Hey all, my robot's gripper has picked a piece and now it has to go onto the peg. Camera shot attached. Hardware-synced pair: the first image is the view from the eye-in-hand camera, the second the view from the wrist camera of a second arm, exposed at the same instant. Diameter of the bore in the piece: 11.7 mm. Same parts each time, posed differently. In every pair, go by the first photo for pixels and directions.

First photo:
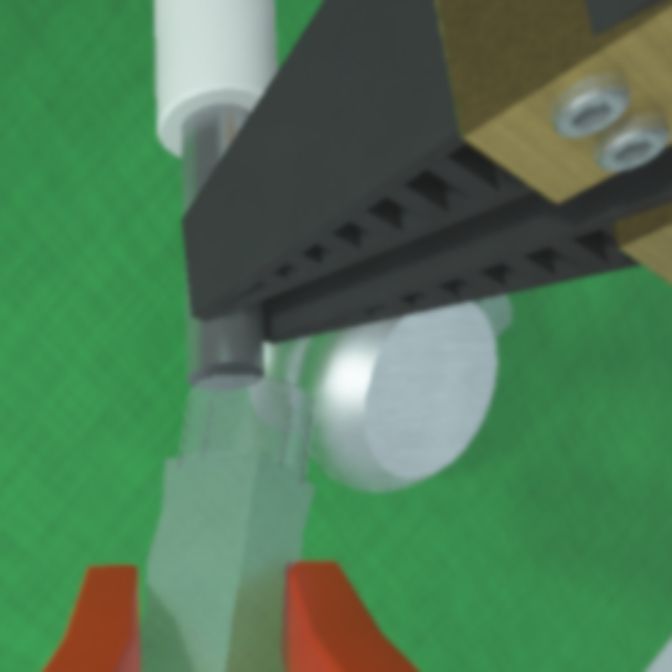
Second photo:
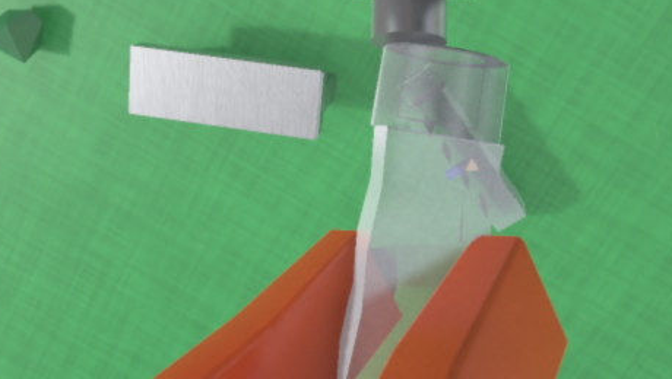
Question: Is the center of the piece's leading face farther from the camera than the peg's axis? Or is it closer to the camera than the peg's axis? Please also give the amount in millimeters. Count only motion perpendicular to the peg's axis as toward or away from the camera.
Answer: Farther, 4.2 mm
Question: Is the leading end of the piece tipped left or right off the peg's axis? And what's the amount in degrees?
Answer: Right, 10 deg

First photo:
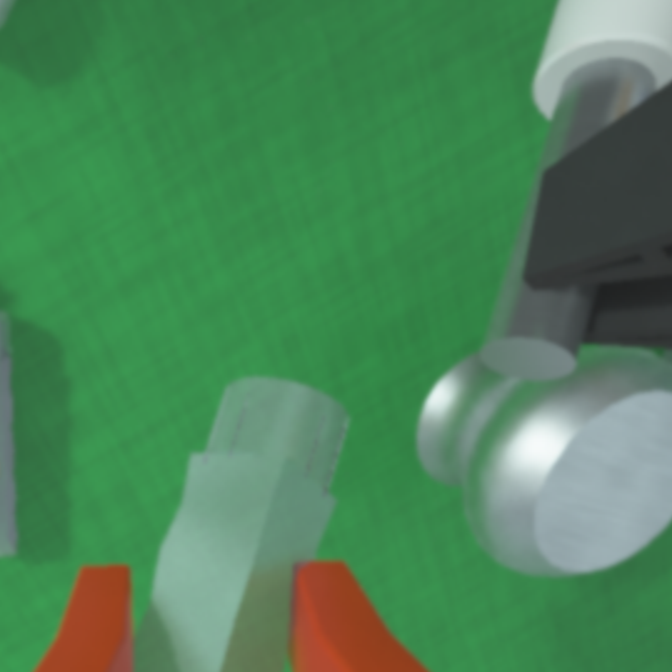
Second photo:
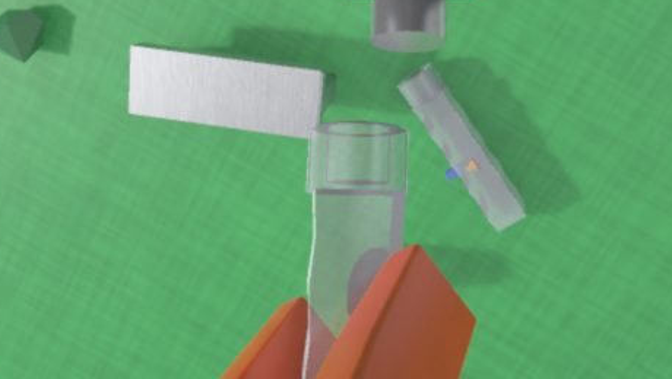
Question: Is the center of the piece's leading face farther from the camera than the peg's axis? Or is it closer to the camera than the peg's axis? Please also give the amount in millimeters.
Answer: Farther, 11.5 mm
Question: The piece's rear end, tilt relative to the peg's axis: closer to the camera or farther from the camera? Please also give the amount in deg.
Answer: Closer, 1 deg
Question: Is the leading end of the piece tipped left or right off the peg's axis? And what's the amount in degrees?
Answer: Left, 1 deg

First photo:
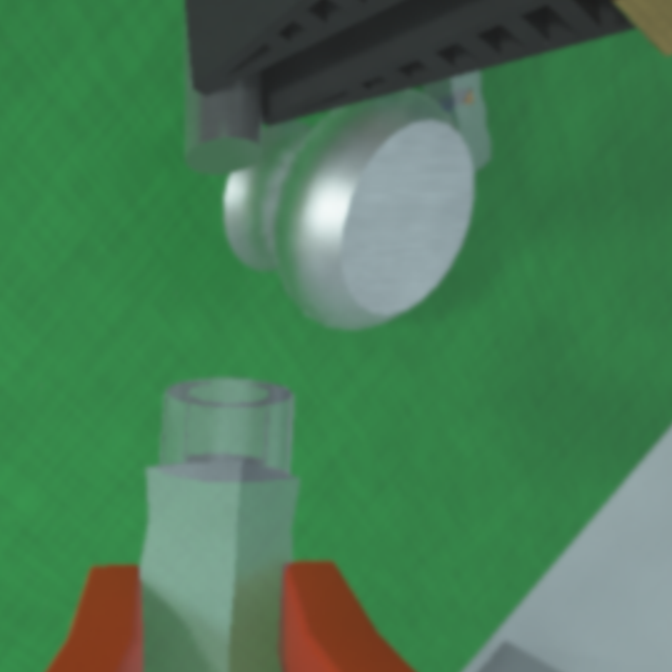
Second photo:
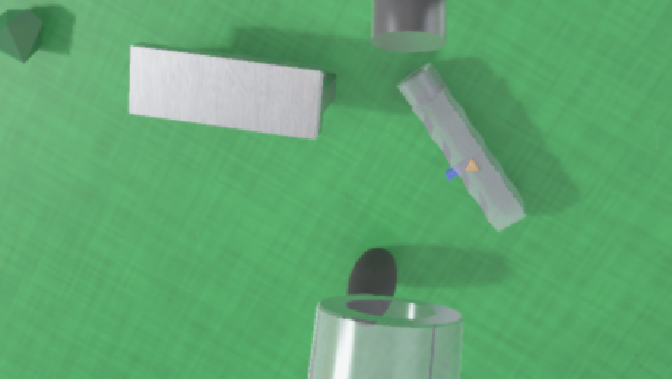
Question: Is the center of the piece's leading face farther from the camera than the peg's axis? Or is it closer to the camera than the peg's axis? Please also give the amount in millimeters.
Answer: Closer, 2.5 mm
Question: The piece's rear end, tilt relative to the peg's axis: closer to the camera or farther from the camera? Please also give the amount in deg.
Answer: Closer, 2 deg
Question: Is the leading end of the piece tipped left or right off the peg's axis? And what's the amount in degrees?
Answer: Right, 4 deg

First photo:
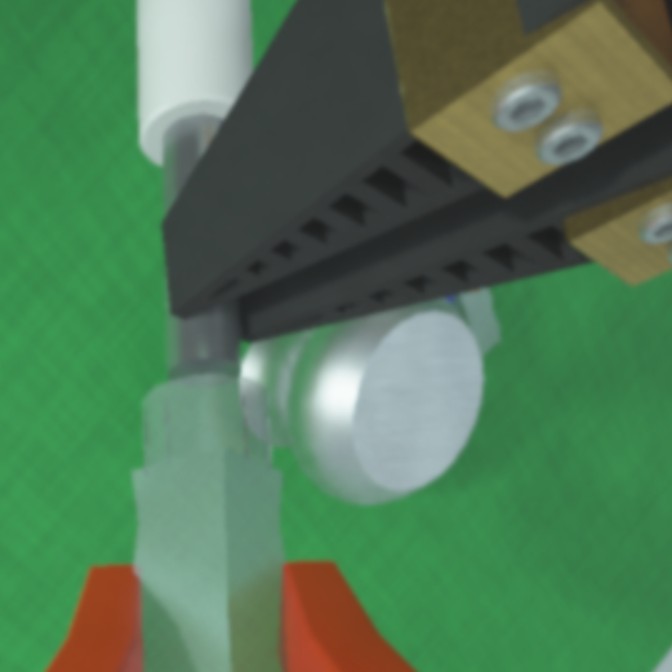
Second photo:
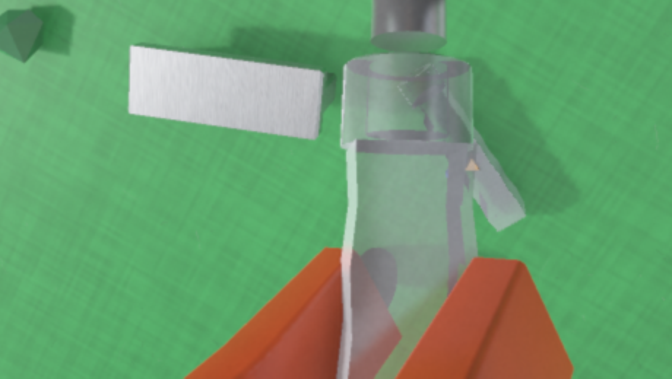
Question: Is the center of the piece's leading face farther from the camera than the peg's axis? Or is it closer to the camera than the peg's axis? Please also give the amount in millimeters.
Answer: 0.0 mm
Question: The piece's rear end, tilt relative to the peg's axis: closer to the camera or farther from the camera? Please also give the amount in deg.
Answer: 0 deg
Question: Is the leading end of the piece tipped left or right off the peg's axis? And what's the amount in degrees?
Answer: 0 deg

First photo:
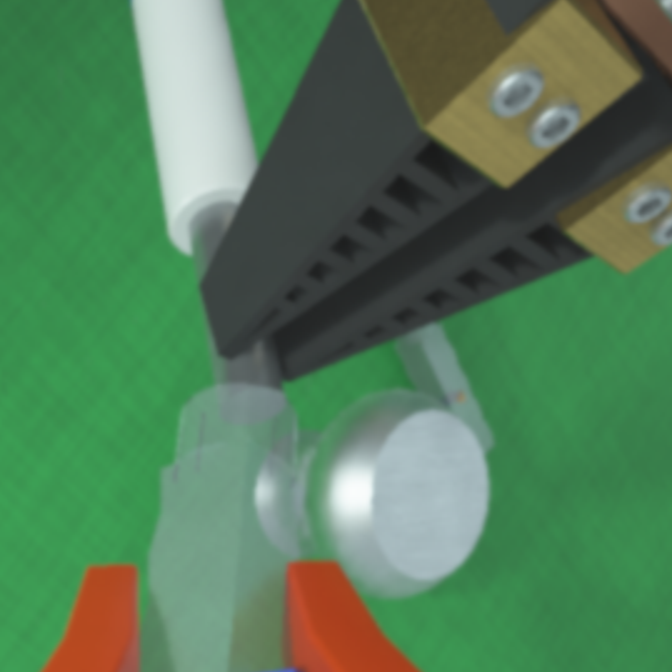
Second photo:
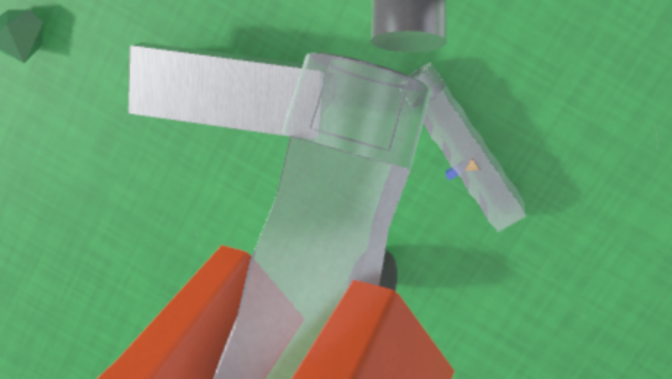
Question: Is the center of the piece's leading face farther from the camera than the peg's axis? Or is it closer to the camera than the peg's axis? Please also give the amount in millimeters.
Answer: Closer, 5.0 mm
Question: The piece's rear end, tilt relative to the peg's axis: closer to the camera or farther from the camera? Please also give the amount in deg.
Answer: Closer, 9 deg
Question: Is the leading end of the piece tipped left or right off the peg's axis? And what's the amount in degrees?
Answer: Right, 12 deg

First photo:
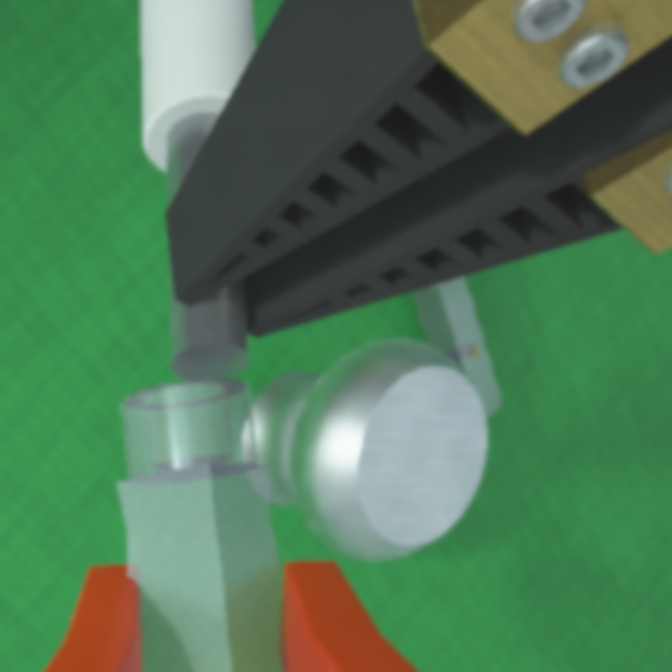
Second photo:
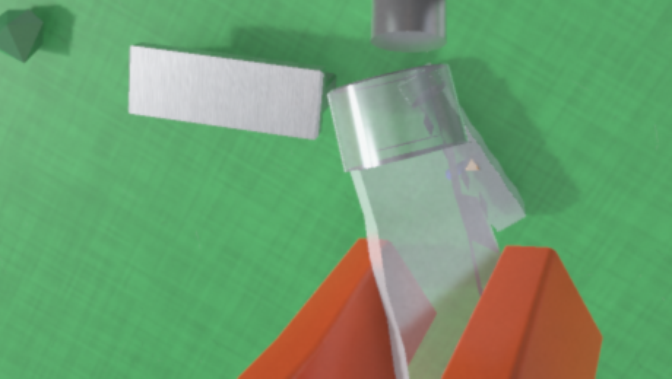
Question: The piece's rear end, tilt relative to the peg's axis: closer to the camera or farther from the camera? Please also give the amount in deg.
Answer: Farther, 16 deg
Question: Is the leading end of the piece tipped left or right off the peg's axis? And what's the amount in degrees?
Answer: Left, 4 deg
